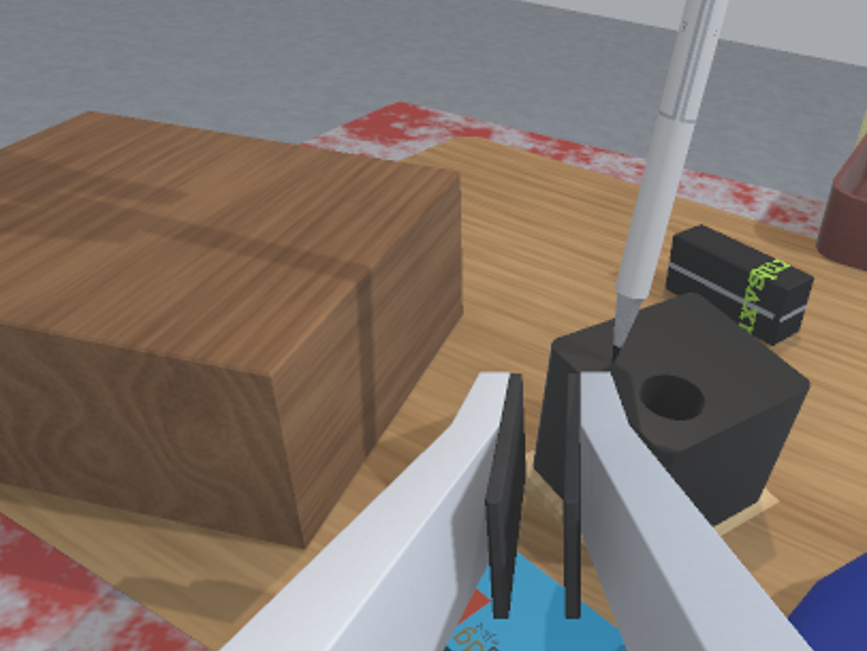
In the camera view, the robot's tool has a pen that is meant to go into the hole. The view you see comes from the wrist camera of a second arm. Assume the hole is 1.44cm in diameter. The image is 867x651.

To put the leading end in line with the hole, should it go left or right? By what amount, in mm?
right, 14 mm
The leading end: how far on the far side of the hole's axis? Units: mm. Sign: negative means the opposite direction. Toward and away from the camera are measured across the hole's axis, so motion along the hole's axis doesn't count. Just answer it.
7
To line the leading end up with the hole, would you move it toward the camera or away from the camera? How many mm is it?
toward, 7 mm
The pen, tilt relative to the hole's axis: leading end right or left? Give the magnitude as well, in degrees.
left, 1 degree
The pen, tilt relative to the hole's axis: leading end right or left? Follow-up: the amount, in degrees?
left, 1 degree
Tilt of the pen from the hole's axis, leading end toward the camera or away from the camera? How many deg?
toward, 12 degrees
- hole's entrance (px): x=672, y=396
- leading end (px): x=613, y=361
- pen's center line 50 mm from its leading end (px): x=675, y=123
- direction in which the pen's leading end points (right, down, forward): [-0.21, 0.81, 0.54]
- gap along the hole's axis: 0 mm
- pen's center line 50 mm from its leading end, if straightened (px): x=663, y=138
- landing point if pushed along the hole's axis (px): x=613, y=361
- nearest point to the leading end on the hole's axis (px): x=672, y=396
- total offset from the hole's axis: 16 mm
